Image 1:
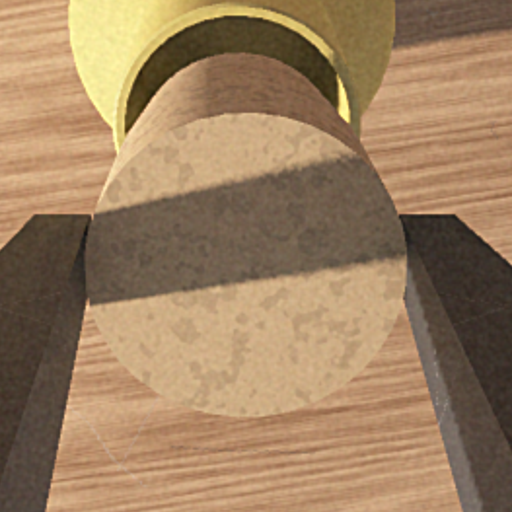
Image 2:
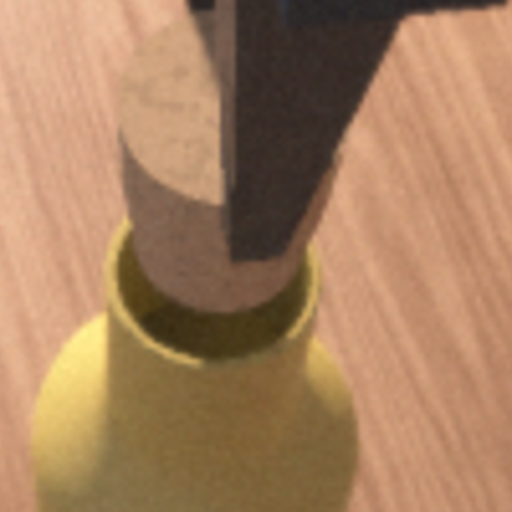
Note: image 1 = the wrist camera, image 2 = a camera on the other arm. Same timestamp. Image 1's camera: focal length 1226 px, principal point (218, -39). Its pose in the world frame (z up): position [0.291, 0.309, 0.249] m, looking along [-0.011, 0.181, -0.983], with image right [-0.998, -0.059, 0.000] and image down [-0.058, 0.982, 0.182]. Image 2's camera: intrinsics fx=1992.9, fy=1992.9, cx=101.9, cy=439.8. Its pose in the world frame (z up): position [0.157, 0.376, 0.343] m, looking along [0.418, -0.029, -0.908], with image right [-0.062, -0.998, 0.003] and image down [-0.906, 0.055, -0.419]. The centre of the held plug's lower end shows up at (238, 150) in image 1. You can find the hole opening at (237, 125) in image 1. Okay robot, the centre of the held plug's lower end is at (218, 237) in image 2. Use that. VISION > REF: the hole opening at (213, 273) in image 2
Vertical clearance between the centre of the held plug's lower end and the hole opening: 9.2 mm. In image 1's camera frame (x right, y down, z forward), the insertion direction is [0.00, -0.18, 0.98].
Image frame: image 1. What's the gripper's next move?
It's lined up and straight, so guide it straight in.
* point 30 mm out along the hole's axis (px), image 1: (242, 228)
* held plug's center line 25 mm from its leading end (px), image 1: (244, 244)
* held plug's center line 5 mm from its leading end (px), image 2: (221, 217)
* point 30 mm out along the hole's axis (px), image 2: (227, 147)
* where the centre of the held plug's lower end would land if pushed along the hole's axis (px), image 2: (214, 272)
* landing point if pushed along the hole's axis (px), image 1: (237, 124)
